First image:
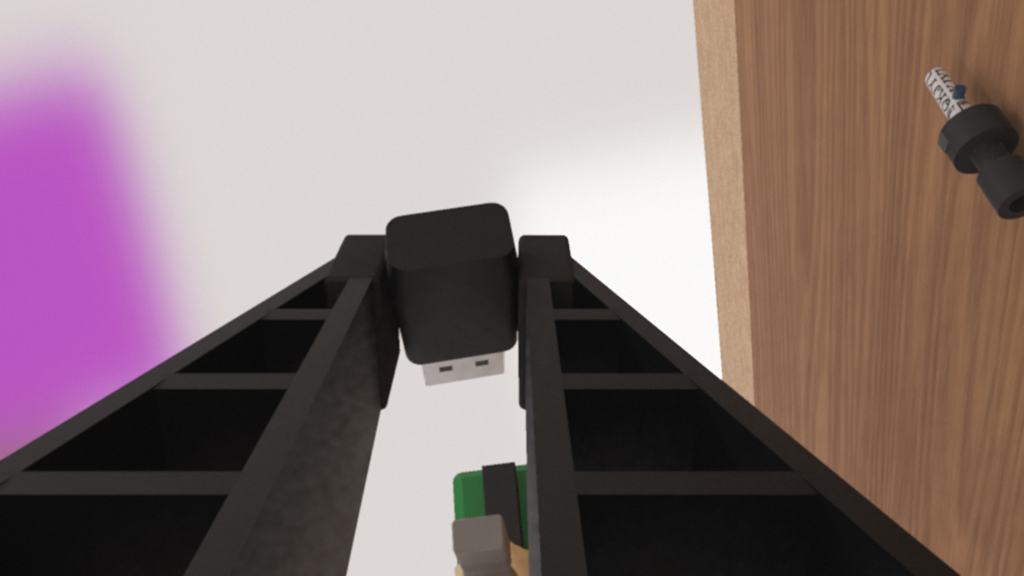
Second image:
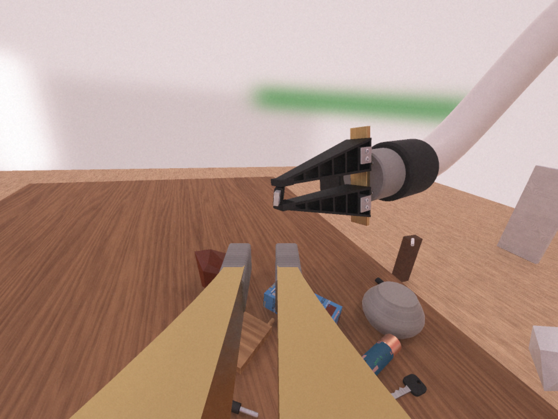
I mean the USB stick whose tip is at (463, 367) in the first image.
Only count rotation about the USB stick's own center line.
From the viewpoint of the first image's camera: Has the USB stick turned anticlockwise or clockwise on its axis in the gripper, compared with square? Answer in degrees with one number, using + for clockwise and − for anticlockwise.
-10.1
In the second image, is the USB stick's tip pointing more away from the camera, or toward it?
toward
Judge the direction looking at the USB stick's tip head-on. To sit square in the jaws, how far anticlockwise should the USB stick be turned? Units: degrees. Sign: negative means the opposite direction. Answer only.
10.1
